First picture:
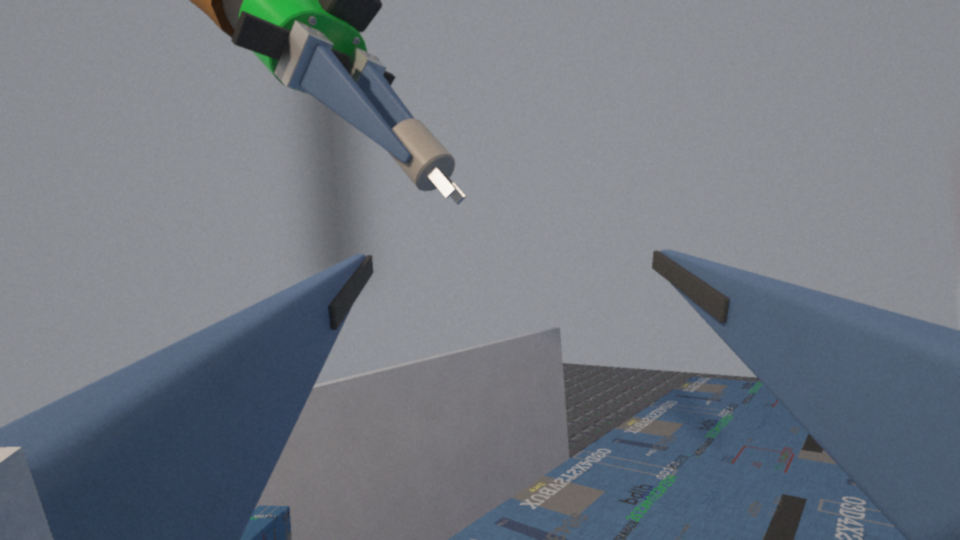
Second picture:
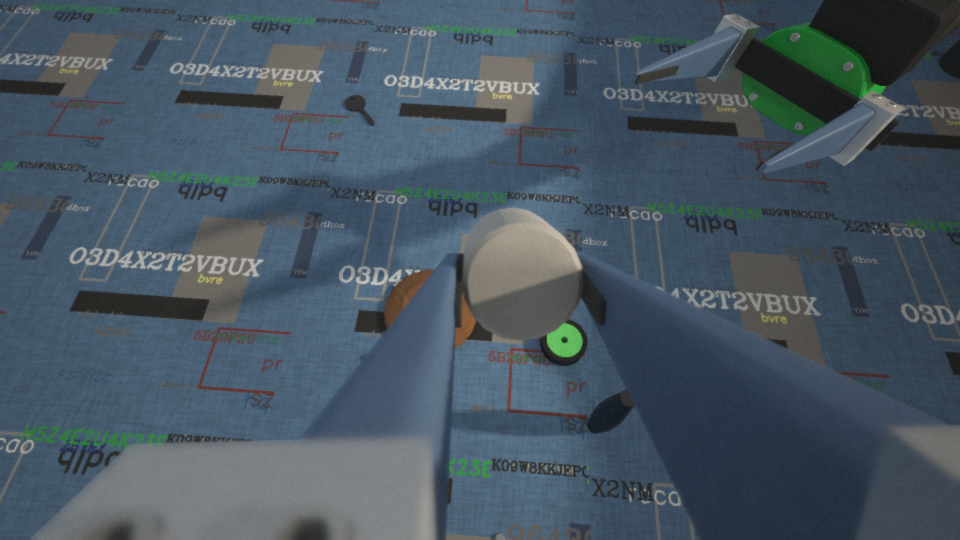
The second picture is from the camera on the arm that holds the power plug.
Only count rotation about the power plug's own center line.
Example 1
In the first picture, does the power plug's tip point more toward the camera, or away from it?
Toward

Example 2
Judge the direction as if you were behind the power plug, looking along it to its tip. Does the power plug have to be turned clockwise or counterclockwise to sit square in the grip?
Clockwise

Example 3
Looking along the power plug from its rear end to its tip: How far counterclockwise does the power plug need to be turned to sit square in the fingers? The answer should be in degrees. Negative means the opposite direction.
-15
